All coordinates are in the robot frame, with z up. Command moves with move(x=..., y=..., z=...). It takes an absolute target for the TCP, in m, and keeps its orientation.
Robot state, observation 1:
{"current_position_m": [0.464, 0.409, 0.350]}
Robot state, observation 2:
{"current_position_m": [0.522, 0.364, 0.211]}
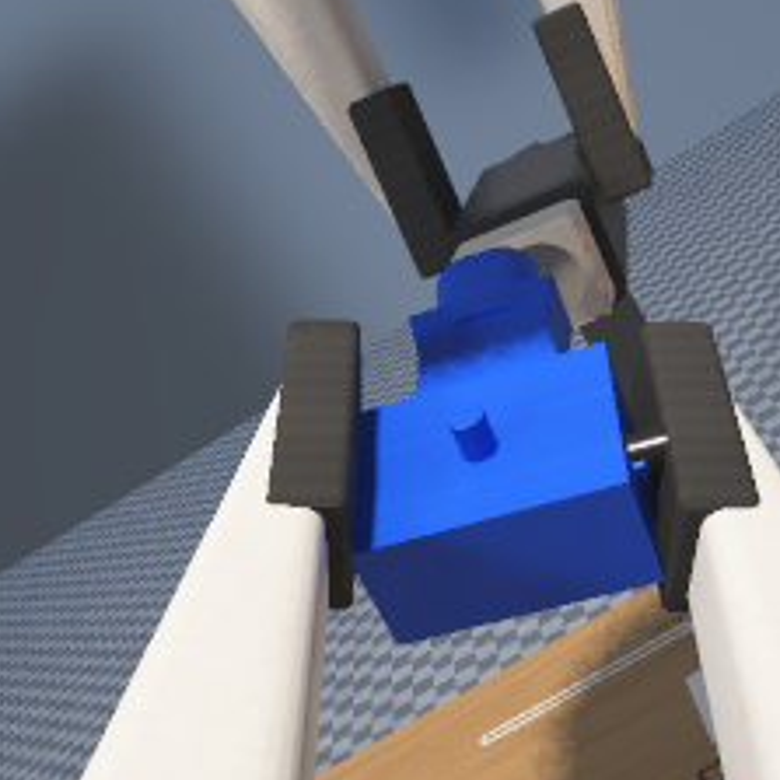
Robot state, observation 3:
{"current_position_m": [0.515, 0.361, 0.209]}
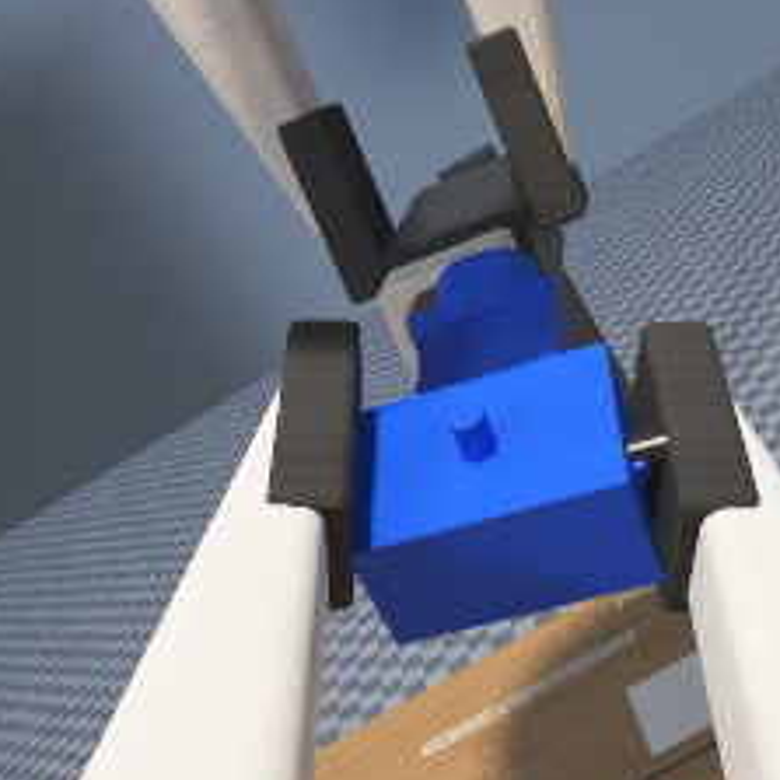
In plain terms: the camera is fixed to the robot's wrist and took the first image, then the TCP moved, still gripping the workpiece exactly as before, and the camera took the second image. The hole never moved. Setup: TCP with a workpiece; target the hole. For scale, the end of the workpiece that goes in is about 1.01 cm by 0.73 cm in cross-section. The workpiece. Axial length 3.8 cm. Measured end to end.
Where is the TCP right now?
[0.515, 0.361, 0.209]
